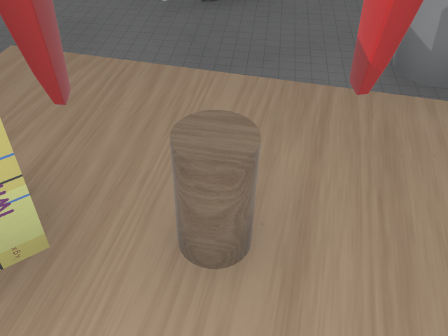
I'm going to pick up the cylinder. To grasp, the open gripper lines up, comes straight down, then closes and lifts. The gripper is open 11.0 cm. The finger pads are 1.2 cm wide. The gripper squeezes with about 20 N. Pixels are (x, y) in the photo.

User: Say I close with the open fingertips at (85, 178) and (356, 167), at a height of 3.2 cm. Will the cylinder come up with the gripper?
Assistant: Yes
